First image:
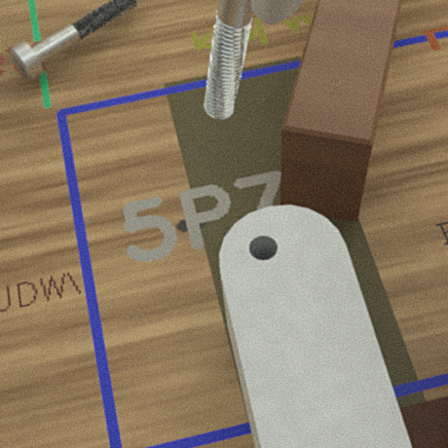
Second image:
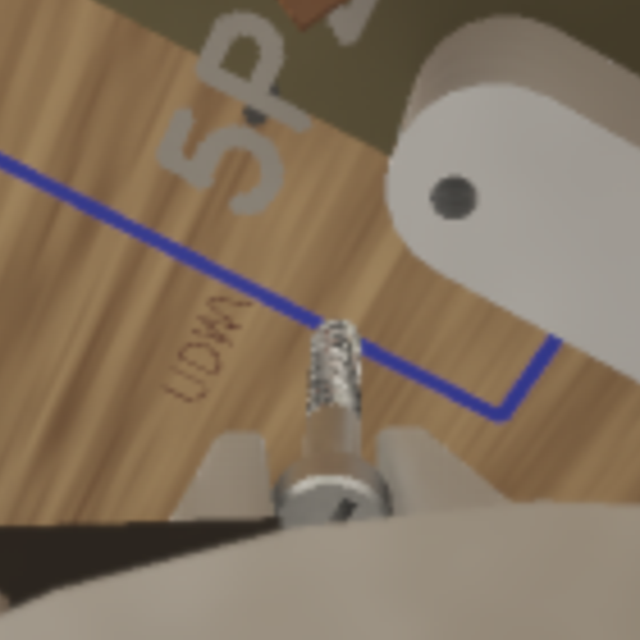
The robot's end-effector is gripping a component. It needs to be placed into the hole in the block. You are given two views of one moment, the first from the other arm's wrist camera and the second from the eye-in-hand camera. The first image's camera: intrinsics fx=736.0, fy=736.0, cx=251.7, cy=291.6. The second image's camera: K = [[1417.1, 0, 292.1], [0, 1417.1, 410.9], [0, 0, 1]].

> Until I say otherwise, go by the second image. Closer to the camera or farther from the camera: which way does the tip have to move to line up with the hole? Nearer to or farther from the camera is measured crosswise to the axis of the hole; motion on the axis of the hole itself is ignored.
Closer
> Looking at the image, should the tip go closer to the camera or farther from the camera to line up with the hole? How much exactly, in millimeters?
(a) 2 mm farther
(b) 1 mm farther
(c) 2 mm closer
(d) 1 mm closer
c
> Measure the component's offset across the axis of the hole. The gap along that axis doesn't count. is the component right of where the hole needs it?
no
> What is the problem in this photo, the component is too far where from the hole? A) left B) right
A
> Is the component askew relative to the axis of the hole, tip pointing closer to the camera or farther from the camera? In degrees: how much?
Farther, 7.8°
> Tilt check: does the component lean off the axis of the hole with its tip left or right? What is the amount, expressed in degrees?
Left, 6.3°
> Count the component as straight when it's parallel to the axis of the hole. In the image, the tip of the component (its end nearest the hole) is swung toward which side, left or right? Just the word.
left
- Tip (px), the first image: (218, 107)
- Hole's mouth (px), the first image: (263, 247)
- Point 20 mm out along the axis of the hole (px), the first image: (261, 172)
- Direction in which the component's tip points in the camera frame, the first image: [-0.15, 0.41, 0.90]
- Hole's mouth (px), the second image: (454, 198)
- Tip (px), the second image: (336, 340)
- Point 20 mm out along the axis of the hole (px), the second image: (435, 293)
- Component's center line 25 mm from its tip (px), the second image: (331, 490)
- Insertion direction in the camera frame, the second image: [0.17, -0.52, 0.84]
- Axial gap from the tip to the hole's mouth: 27 mm
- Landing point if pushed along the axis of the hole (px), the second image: (378, 203)
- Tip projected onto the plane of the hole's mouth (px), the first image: (229, 222)
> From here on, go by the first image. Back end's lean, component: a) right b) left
a
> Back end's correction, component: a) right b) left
b
